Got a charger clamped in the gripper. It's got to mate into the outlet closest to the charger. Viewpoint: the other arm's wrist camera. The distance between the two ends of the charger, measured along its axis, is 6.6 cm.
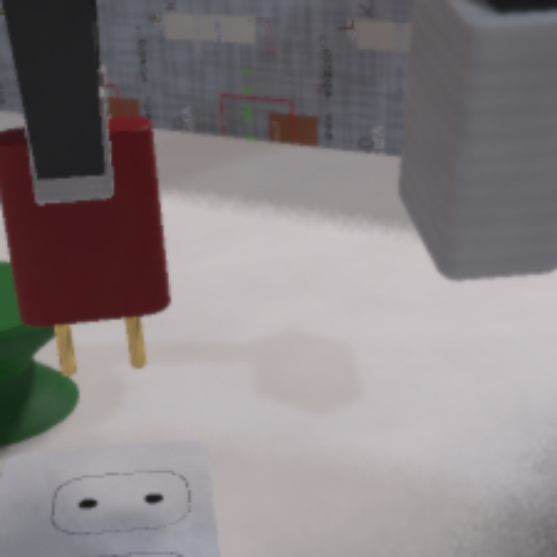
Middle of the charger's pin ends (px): (104, 369)
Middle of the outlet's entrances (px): (120, 501)
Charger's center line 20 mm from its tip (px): (94, 301)
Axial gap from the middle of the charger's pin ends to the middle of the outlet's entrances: 41.4 mm
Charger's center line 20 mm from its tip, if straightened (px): (96, 301)
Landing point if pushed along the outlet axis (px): (118, 499)
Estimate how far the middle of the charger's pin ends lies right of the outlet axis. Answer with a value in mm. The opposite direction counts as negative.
-0.5
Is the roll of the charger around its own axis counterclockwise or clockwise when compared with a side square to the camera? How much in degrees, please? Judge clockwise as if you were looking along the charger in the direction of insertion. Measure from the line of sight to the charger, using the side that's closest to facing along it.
Clockwise, 3.4°
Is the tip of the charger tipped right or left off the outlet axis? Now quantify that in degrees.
Right, 1.3°
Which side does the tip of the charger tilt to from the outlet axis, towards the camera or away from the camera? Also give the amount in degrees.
Towards, 1.2°
